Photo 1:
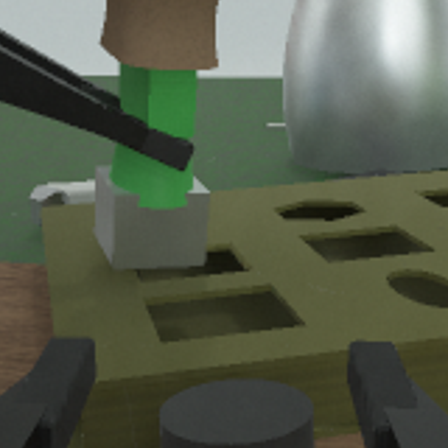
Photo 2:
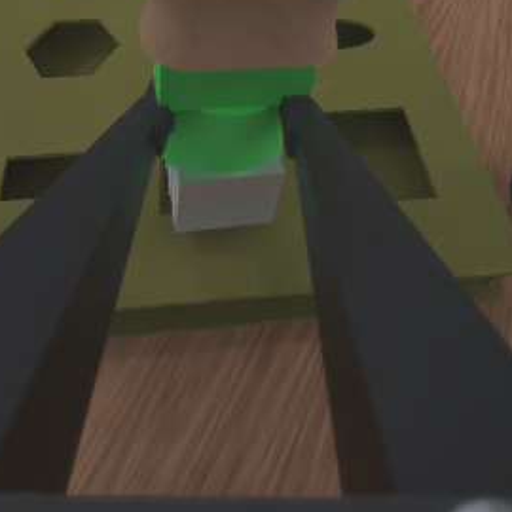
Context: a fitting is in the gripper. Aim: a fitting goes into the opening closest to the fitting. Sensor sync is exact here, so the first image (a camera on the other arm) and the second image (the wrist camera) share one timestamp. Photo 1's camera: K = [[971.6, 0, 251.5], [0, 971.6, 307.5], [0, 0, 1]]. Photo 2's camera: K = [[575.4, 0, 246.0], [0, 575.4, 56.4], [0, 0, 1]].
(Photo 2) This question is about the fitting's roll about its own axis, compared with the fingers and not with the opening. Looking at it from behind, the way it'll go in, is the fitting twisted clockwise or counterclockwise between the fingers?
counterclockwise

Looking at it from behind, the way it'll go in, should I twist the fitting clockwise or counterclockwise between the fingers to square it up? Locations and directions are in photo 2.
clockwise

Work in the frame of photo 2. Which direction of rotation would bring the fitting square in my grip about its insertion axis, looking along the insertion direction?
Clockwise

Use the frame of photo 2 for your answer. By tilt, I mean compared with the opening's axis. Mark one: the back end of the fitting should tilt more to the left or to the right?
left

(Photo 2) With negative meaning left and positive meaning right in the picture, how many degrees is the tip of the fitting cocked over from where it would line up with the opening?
-6°

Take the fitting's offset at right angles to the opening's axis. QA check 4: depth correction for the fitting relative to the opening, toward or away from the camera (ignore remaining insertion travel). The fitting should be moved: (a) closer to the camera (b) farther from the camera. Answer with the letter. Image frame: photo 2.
b

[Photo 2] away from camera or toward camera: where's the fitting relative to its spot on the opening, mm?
toward camera, 11.1 mm

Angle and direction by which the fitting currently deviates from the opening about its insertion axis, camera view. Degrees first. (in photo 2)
6° counterclockwise

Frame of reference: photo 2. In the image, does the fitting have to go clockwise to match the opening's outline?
Yes.

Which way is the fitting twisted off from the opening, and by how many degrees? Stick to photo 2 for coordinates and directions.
Counterclockwise, 6°

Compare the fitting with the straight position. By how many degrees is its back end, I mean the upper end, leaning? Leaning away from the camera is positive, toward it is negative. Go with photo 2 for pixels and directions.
+6°

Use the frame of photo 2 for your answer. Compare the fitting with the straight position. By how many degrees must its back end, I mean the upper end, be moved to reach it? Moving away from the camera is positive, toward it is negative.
-6°

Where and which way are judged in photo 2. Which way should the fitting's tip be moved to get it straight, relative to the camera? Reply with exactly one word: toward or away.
away
